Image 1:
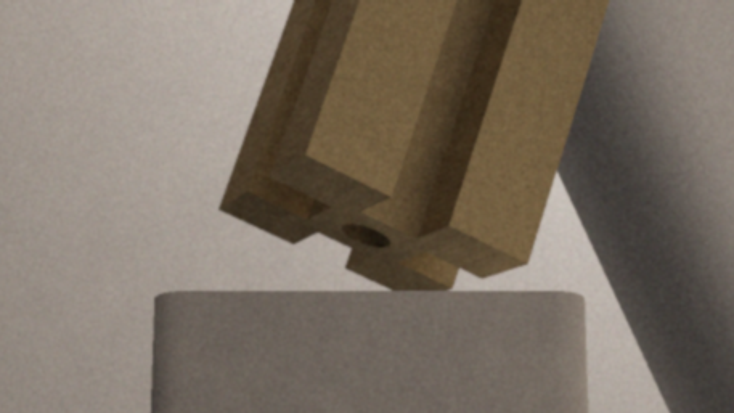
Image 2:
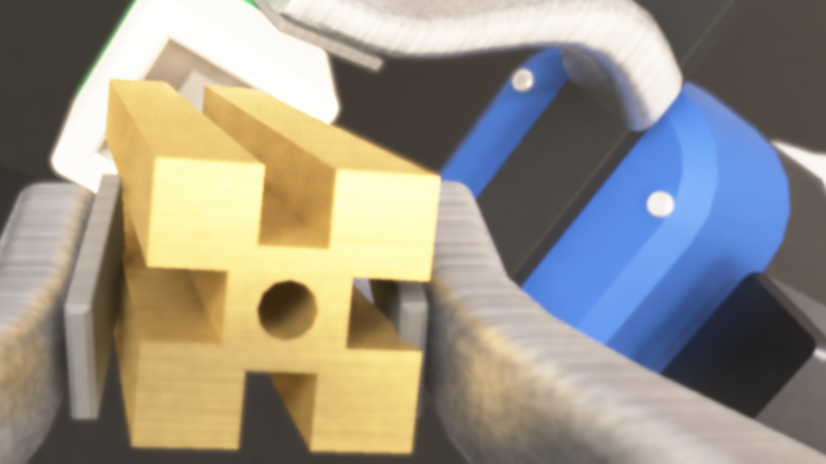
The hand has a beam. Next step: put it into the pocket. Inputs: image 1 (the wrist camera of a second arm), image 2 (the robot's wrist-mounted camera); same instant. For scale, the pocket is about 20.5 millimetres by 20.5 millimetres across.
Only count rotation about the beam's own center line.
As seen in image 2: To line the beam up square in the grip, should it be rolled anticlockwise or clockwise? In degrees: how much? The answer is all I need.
5° anticlockwise
